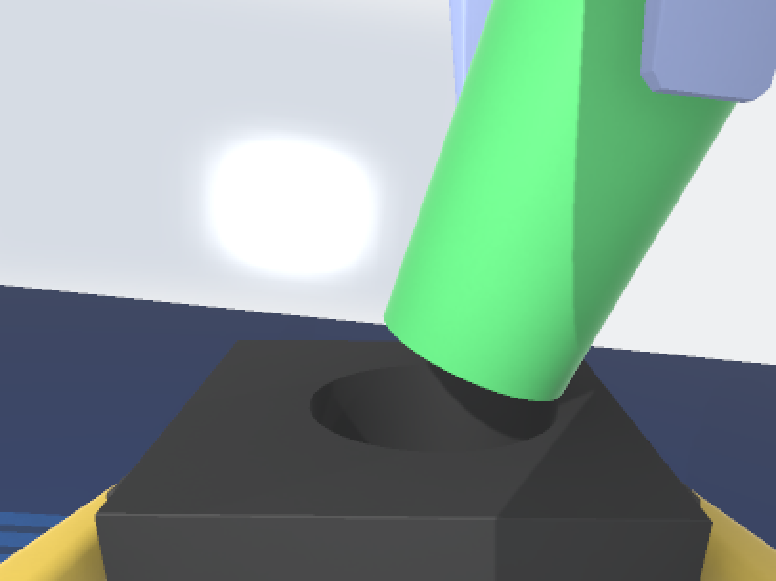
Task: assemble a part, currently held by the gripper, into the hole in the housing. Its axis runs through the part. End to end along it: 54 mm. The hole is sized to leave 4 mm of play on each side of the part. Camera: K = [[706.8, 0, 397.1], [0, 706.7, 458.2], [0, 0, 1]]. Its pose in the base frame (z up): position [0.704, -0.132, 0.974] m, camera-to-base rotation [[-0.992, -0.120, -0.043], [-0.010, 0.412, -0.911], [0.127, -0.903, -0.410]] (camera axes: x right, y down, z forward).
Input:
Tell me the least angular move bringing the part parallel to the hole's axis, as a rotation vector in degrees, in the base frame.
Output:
[3, 21, 0]
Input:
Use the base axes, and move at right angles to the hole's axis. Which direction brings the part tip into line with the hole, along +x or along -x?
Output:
+x
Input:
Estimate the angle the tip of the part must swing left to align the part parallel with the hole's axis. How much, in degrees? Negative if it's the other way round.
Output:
-21
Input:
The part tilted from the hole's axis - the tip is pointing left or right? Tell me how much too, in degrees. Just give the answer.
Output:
left, 21 degrees
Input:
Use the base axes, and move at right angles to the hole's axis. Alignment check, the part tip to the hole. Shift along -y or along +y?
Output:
+y
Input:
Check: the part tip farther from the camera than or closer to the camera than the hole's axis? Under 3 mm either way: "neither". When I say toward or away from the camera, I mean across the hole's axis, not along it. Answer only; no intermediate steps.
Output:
farther
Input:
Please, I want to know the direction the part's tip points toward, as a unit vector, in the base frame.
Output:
[0.25, -0.05, -0.97]
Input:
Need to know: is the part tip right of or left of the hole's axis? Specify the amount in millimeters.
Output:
right, 6.1 mm
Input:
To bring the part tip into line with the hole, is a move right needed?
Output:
no
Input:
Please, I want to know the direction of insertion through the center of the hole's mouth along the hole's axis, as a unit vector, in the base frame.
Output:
[-0.12, 0.00, -0.99]
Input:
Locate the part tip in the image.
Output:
[473, 351]
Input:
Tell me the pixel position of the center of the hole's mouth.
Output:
[433, 401]
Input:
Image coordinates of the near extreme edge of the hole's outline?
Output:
[427, 451]
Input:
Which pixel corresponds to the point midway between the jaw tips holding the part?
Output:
[588, 126]
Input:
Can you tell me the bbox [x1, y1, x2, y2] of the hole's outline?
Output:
[309, 365, 559, 451]
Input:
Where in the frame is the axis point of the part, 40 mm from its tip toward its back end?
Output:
[595, 91]
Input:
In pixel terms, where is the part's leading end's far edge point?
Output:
[473, 325]
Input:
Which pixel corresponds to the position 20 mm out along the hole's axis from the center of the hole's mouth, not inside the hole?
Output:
[437, 273]
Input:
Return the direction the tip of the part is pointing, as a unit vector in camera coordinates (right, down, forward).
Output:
[-0.37, 0.82, 0.44]
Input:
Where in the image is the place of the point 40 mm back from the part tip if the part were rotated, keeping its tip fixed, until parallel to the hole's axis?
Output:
[488, 69]
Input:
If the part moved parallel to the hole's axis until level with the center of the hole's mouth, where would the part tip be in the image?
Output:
[471, 390]
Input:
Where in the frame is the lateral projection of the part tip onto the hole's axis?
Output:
[434, 360]
